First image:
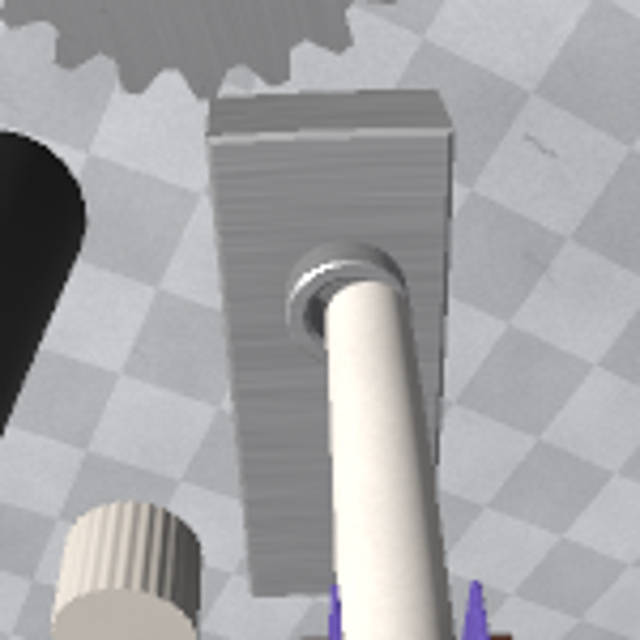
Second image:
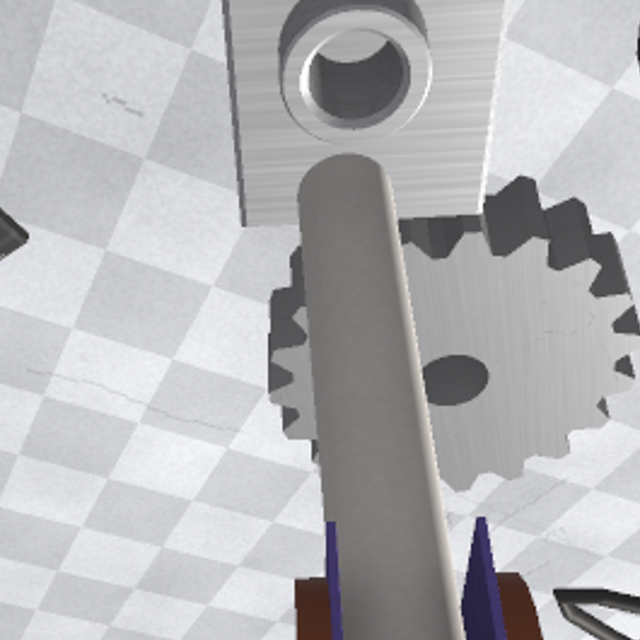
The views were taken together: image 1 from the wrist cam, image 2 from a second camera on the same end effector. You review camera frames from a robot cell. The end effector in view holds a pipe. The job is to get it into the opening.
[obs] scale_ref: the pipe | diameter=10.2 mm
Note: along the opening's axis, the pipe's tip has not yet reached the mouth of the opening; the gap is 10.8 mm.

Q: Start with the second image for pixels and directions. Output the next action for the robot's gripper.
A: Shift the pipe 2.3 mm to the right and 6.2 mm toward the viewer. Then slide it straight in.
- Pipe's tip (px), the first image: (368, 317)
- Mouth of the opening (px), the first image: (348, 316)
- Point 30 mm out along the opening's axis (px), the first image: (366, 457)
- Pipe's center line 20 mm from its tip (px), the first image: (378, 419)
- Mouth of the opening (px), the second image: (355, 81)
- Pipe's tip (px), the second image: (344, 195)
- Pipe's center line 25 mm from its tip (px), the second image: (364, 356)
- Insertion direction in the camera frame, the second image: [0.00, -0.84, 0.55]
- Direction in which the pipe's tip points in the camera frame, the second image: [-0.03, -0.82, 0.58]
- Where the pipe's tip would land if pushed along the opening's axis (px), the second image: (339, 133)
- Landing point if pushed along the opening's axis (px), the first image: (361, 274)
